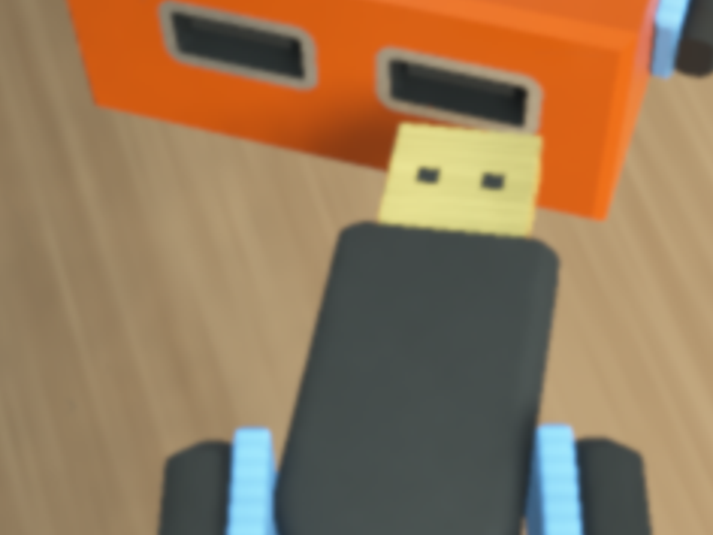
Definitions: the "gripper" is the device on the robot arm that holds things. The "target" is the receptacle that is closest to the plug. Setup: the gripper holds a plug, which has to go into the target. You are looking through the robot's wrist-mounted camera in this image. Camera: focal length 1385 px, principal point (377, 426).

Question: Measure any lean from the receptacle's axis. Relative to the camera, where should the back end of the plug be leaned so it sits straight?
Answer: Away from the camera
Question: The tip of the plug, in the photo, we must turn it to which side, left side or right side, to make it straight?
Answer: right
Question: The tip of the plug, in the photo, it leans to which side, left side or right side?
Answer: left
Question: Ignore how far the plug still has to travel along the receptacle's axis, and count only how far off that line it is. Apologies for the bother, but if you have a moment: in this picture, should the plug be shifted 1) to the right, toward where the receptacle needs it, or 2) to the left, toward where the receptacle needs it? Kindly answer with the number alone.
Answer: 2
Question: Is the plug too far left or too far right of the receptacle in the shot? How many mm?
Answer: Right, 2.8 mm
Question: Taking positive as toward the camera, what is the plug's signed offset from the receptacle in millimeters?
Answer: +2.2 mm
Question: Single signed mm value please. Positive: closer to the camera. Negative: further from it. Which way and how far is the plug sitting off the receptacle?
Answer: 2.2
